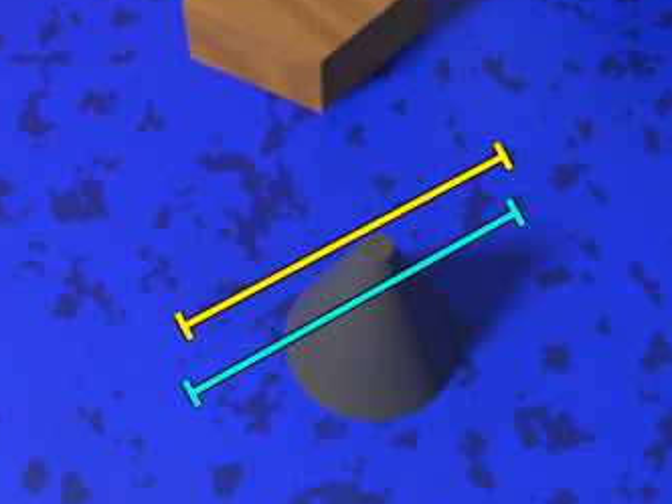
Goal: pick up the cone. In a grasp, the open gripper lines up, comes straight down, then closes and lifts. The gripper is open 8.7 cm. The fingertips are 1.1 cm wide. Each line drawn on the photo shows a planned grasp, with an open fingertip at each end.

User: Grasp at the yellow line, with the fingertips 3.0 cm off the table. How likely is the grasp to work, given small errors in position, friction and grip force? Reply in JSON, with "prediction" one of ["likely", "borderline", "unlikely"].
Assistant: {"prediction": "unlikely"}
